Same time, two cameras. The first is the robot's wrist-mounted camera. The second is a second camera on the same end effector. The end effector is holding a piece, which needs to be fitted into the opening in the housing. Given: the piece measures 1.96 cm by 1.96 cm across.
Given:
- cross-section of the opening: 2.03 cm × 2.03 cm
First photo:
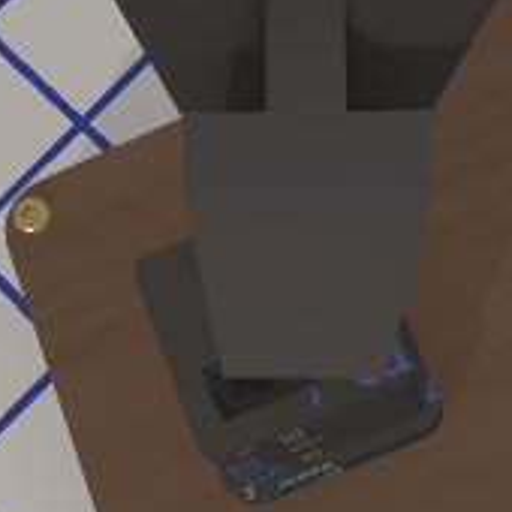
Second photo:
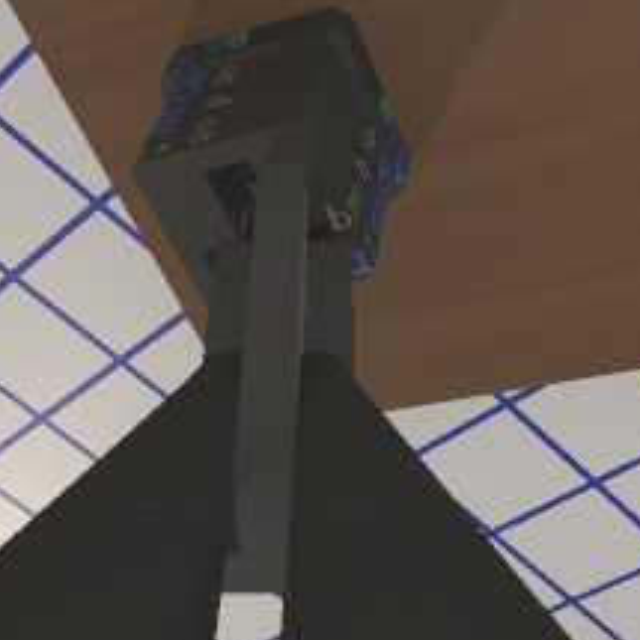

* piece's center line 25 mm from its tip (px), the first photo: (304, 228)
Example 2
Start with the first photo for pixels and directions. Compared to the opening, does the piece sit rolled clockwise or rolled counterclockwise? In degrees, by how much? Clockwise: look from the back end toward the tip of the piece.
clockwise, 21 degrees
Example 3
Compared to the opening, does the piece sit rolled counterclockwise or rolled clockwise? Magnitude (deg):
clockwise, 21 degrees
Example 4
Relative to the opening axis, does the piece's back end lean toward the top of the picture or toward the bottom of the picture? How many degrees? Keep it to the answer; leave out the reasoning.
up, 2 degrees
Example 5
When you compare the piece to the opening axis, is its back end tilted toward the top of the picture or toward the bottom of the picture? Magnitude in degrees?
up, 2 degrees
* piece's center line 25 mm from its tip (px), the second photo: (278, 332)
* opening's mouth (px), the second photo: (254, 222)
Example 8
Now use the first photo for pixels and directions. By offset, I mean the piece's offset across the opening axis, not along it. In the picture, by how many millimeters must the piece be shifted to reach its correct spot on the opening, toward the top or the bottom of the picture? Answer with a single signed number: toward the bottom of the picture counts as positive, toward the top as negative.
+1.6 mm
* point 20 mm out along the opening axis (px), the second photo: (224, 310)
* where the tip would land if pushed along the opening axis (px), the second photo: (286, 216)
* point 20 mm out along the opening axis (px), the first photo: (236, 272)
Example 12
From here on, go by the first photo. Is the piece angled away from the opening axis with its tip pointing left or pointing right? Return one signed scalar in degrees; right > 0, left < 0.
-9
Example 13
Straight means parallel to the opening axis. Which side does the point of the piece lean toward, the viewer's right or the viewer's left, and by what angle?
The viewer's left, 9°
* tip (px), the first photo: (304, 300)
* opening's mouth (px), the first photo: (268, 317)
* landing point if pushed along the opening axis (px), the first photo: (306, 303)
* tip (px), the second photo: (284, 222)
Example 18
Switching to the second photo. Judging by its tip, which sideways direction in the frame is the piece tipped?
Left
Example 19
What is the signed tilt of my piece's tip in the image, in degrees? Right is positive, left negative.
-8°
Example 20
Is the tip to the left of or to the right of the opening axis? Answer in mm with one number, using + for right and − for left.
4.1
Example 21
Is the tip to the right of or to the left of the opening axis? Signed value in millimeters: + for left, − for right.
-4.1
